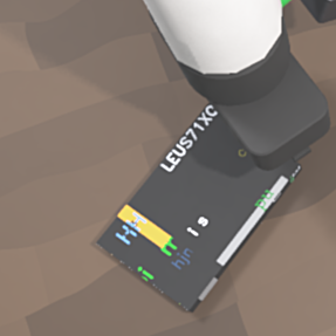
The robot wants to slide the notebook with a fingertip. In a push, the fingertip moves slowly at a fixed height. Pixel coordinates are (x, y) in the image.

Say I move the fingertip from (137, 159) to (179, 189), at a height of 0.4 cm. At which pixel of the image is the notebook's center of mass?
(201, 205)

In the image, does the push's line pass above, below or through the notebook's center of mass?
Through it

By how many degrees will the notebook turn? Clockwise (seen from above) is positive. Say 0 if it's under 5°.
0
